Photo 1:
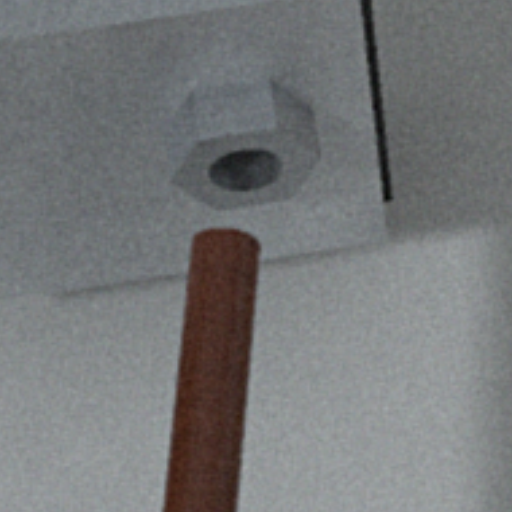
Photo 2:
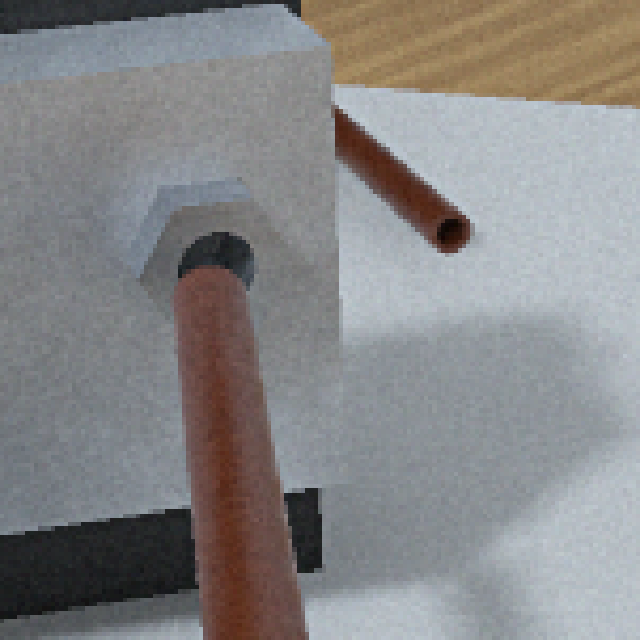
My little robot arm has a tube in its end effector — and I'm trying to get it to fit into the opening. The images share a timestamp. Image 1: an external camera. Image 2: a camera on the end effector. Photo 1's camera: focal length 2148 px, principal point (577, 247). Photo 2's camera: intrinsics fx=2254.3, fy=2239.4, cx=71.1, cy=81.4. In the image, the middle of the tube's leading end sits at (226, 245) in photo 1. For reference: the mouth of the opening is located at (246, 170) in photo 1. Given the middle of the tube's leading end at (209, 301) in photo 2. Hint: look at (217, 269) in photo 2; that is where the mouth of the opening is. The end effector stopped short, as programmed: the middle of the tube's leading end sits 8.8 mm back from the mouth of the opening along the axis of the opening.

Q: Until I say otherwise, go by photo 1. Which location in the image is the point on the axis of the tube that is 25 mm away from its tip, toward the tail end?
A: (203, 476)

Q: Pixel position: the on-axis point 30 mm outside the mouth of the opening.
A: (283, 432)

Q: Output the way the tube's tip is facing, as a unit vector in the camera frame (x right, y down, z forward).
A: [0.00, -0.86, 0.51]

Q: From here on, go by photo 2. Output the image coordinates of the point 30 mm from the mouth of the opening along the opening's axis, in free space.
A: (309, 394)

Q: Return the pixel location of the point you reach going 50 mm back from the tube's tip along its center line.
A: (247, 579)

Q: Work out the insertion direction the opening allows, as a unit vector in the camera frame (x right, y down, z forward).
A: [-0.19, -0.27, 0.95]

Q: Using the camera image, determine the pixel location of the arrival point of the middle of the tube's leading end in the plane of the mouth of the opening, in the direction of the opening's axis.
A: (186, 268)

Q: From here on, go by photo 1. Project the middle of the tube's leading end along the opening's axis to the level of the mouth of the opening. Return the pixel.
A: (216, 172)

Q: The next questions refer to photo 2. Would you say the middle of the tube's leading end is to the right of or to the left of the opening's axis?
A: left

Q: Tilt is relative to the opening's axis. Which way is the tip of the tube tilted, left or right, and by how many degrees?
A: Right, 11.2 degrees

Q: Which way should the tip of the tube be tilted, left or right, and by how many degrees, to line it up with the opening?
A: Left, 11.2 degrees
